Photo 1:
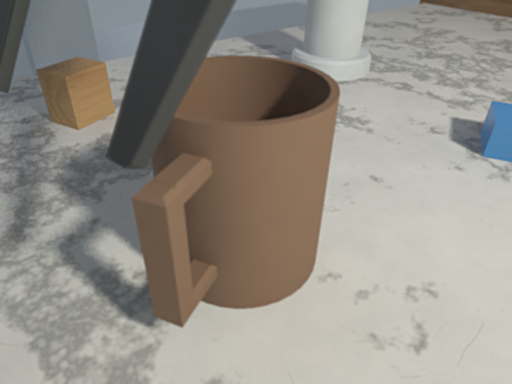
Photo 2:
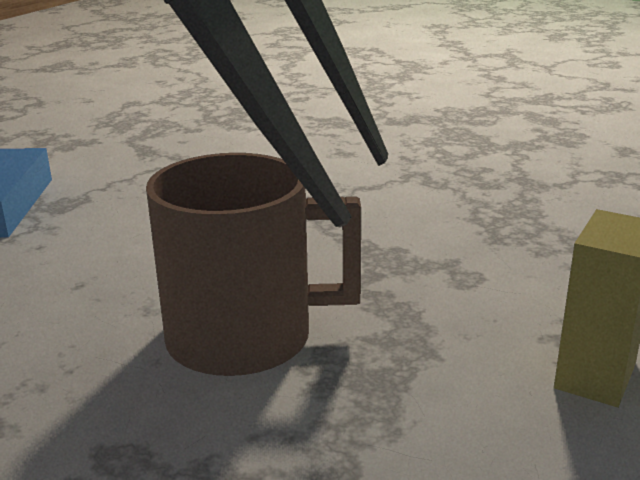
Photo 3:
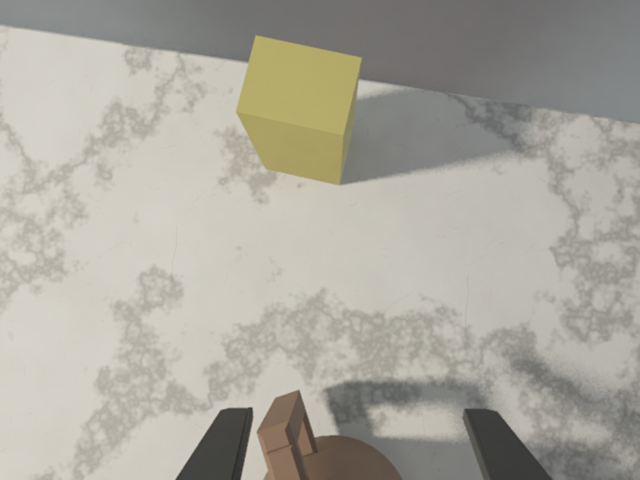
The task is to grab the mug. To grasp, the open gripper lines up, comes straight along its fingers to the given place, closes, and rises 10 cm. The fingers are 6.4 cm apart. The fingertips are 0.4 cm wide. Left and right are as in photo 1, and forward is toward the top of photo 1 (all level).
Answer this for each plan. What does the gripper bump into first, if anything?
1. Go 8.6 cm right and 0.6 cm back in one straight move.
Nothing
